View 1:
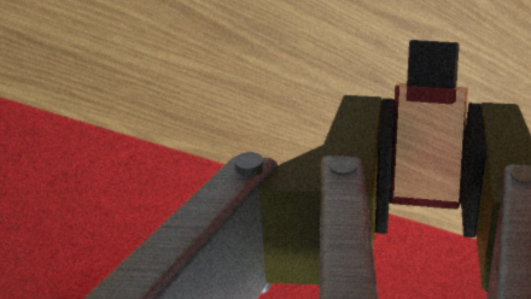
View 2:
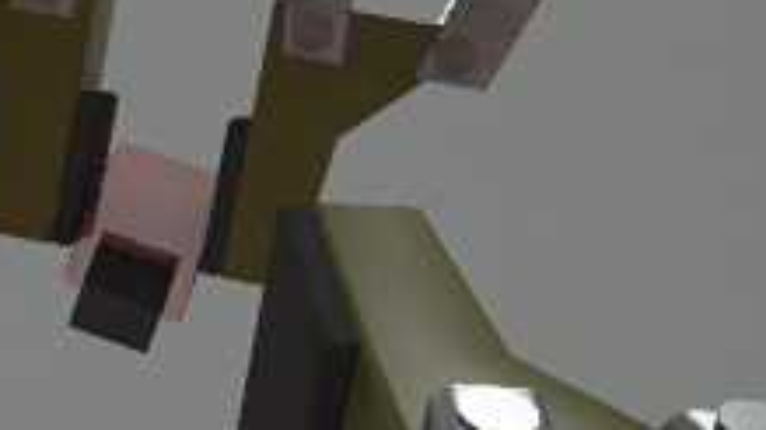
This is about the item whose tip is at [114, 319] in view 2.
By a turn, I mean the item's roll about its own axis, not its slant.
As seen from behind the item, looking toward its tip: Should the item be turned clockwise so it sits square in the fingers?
yes
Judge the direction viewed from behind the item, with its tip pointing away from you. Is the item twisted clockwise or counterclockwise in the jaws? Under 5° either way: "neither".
counterclockwise
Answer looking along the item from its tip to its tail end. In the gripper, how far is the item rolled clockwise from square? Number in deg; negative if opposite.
+9.9
